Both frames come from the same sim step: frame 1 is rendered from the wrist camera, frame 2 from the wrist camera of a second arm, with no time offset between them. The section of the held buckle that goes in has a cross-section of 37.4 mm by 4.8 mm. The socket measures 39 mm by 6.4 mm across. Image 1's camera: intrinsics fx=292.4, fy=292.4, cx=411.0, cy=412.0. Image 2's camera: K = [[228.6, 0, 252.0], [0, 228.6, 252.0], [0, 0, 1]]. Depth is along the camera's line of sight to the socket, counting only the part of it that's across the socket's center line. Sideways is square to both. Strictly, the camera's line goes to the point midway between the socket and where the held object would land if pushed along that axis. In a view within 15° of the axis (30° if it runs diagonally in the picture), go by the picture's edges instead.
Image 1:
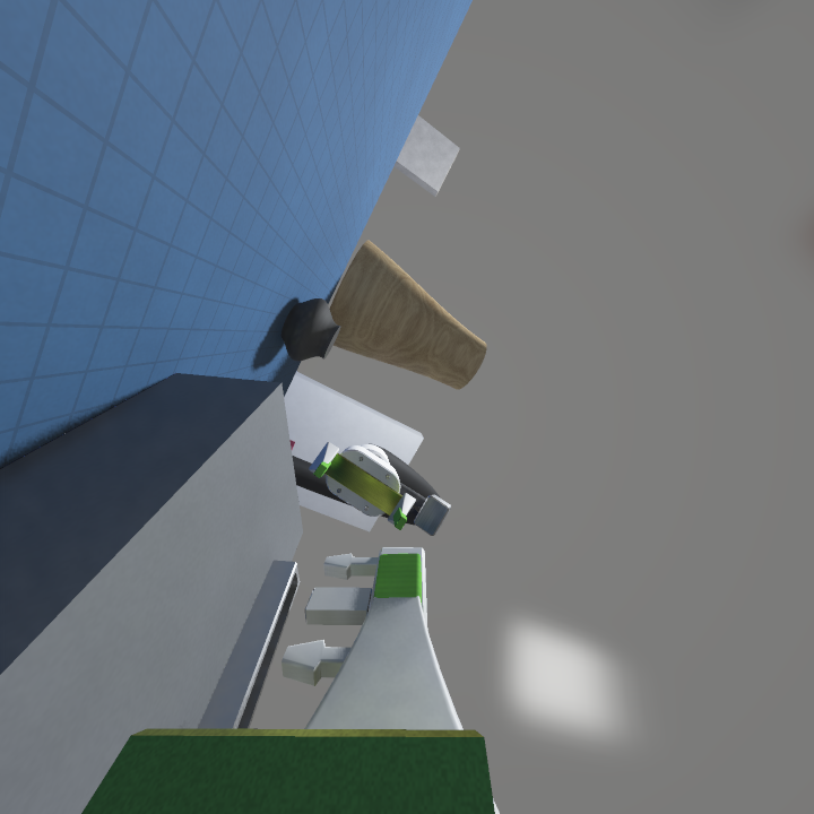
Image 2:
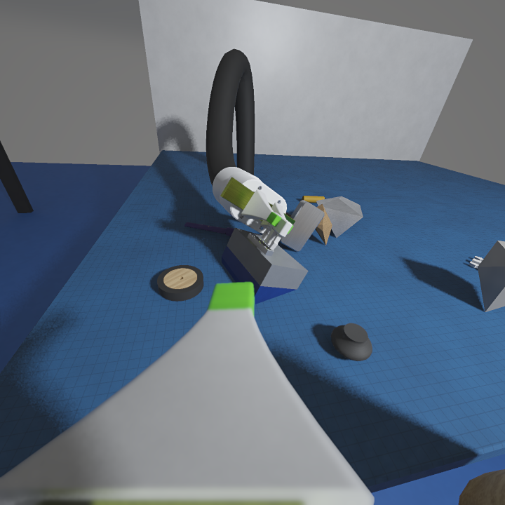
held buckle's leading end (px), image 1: (309, 605)
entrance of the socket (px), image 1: (266, 662)
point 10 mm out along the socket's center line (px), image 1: (310, 665)
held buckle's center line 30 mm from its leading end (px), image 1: (417, 606)
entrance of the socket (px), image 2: (261, 241)
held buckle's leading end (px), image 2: (266, 243)
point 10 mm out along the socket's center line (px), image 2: (265, 233)
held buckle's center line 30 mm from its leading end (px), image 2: (281, 219)
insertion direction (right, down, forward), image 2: [-0.43, 0.85, 0.31]
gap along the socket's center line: 5 mm
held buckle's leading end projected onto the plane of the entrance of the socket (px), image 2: (264, 247)
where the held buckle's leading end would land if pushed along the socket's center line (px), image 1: (292, 603)
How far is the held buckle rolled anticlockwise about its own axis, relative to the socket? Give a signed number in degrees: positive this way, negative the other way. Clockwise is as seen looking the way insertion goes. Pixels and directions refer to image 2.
-18
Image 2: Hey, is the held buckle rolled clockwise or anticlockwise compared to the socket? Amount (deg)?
clockwise, 18°
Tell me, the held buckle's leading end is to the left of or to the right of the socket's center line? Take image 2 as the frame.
right
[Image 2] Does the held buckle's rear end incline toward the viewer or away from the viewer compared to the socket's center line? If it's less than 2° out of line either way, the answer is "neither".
away
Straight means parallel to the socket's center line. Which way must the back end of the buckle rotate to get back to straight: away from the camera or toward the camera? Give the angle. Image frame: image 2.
Toward the camera, 4°
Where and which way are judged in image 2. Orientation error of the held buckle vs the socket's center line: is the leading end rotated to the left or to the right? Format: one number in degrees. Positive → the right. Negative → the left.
-4
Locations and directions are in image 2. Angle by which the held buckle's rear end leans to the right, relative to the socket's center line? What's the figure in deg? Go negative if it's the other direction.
4
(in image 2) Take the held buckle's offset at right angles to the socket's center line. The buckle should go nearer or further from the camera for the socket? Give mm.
Further, 14 mm.
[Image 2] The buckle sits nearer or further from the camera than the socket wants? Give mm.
Nearer, 14 mm.
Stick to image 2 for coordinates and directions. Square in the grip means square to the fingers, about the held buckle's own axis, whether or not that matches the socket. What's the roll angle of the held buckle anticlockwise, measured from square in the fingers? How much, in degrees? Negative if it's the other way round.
-13
